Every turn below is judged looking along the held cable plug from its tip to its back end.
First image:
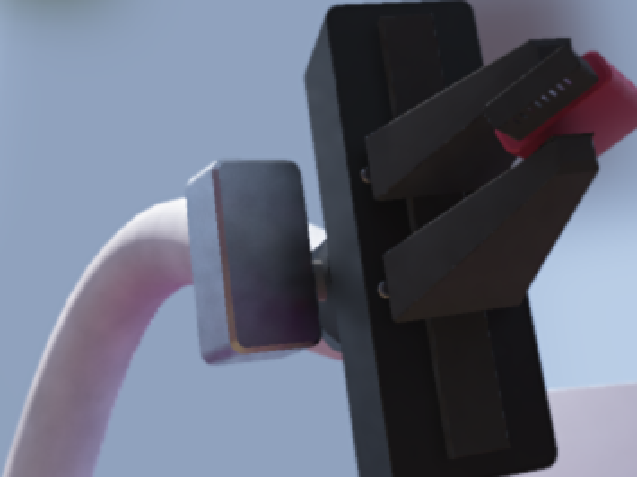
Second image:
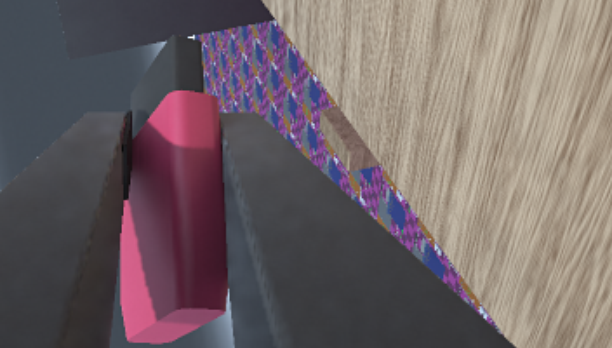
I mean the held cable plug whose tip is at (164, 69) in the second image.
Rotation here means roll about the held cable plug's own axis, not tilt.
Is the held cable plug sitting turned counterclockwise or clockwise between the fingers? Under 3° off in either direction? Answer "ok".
Counterclockwise

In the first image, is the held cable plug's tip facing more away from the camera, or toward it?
Toward

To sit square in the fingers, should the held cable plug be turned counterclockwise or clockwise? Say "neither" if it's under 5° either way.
Clockwise
